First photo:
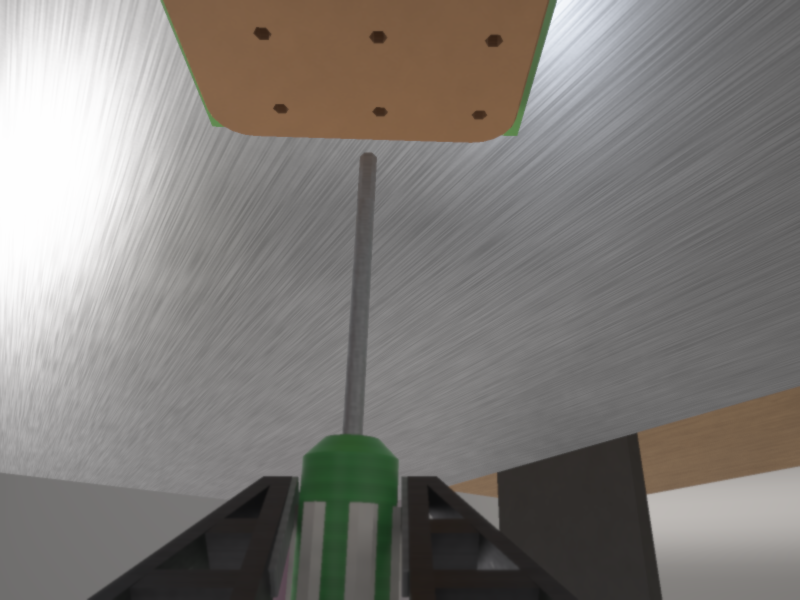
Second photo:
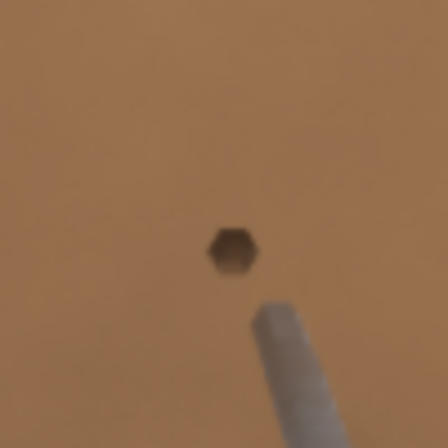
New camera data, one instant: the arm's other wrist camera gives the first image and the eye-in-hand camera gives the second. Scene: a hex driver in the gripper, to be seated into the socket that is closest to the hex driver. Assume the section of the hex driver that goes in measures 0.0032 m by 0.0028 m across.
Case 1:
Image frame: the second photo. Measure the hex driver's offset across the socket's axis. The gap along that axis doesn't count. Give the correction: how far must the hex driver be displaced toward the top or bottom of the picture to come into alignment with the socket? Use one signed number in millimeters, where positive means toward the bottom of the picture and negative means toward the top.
+1.9 mm
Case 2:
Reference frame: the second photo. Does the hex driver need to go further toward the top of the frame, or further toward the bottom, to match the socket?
Further toward the bottom
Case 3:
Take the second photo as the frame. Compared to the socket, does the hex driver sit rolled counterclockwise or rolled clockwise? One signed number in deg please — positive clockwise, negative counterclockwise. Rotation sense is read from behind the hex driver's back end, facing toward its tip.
-1
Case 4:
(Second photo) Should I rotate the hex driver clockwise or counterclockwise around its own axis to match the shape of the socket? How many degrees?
clockwise, 1°
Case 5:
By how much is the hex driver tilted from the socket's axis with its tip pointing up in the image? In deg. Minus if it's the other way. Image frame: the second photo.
0
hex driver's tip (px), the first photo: [368, 156]
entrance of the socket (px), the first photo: [378, 37]
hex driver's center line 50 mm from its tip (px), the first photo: [353, 421]
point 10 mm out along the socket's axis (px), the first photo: [376, 76]
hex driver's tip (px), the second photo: [276, 322]
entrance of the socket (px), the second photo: [233, 251]
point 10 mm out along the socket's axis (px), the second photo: [243, 285]
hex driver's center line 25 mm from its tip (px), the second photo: [316, 443]
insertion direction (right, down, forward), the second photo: [0.00, -0.15, 0.99]
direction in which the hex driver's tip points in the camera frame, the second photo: [0.00, -0.15, 0.99]
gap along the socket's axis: 27.5 mm
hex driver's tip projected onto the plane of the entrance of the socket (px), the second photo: [243, 225]
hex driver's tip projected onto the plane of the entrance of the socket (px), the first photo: [374, 44]
